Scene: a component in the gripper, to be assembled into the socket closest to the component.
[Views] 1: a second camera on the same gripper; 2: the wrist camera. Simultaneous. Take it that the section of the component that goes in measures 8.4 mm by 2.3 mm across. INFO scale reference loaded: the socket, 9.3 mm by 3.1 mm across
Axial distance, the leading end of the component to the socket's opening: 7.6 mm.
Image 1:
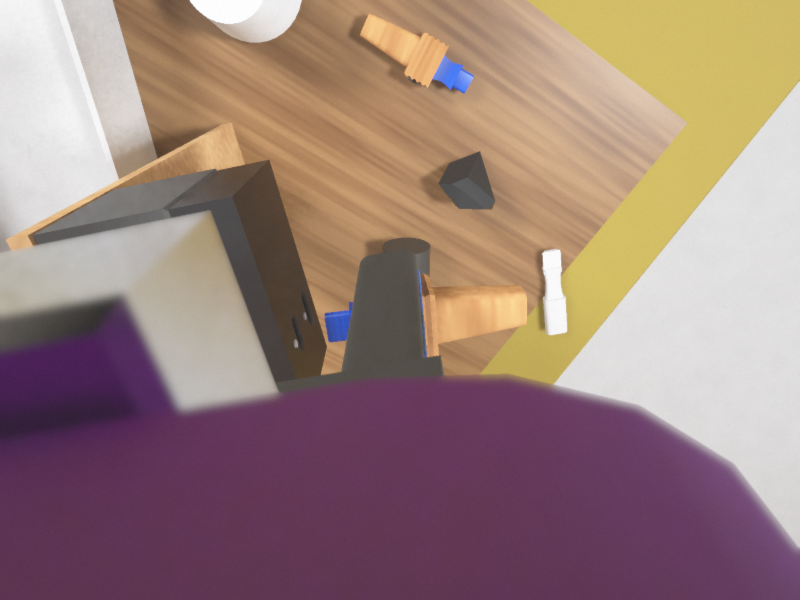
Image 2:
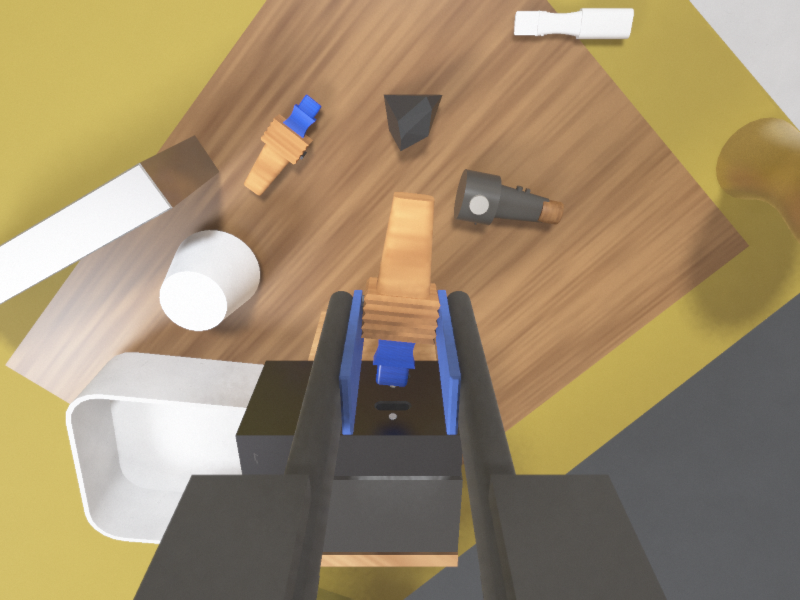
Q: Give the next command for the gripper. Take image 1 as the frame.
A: Swing the component's back end 3 degrees up in the image and 7 degrees closer to the camera, pivoting on its tip. Then push it straight in.
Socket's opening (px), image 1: (298, 333)
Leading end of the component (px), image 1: (326, 328)
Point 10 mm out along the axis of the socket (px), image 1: (336, 327)
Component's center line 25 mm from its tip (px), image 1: (424, 316)
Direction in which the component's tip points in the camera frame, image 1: [-0.99, 0.12, -0.04]
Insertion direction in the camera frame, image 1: [-0.98, 0.18, 0.09]
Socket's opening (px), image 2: (392, 405)
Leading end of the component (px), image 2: (391, 383)
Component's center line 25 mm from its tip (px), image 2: (401, 297)
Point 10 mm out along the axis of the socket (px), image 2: (392, 375)
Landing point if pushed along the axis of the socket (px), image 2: (391, 406)
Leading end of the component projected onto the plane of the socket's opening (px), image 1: (297, 333)

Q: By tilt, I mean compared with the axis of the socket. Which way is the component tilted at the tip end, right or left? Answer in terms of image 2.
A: Left

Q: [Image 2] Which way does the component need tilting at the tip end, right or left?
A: Right

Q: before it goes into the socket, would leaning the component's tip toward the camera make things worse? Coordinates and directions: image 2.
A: yes
